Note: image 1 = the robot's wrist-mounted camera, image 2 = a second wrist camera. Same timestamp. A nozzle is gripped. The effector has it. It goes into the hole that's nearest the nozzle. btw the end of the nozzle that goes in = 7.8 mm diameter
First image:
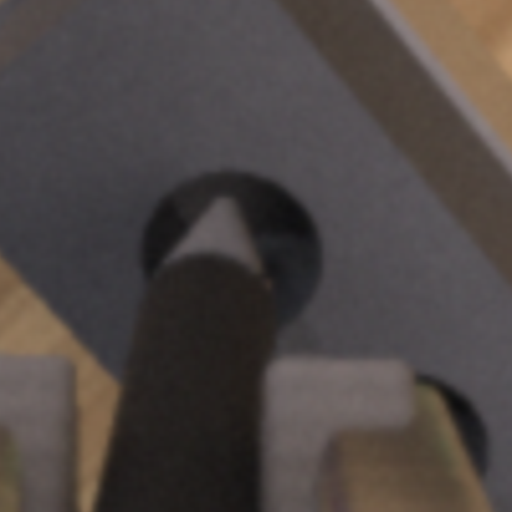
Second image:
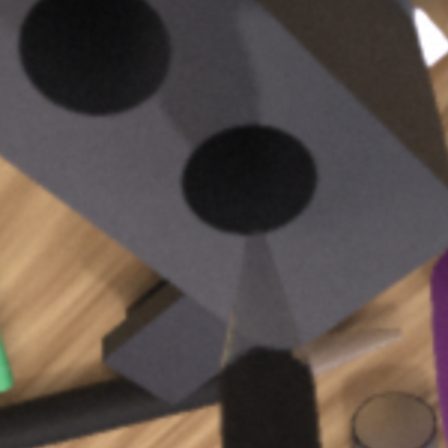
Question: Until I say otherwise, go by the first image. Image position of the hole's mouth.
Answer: x=231, y=257

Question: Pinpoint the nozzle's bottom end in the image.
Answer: x=225, y=207

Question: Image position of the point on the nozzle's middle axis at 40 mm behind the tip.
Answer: x=180, y=486

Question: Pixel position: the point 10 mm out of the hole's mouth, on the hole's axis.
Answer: x=219, y=313

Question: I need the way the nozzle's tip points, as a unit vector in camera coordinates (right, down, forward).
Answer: [0.05, -0.48, 0.88]

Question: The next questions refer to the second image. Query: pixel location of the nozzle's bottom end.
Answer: x=255, y=236

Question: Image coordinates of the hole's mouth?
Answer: x=249, y=182

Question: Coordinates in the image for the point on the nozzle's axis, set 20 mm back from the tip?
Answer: x=267, y=398

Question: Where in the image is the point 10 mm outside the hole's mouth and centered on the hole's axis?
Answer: x=257, y=259

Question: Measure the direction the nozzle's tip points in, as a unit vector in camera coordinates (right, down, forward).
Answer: [-0.05, -0.81, 0.59]

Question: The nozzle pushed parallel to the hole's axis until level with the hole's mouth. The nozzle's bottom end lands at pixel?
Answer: x=254, y=219

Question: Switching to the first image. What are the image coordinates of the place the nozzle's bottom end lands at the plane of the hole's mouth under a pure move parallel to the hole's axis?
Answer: x=228, y=196

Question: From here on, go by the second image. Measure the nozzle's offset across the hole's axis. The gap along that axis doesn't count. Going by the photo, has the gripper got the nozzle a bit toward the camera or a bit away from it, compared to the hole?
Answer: A bit away from the camera, 4.3 mm.

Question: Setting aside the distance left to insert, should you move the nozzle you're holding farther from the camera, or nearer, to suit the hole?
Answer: Nearer

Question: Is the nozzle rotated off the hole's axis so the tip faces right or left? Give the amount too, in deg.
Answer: right, 1°
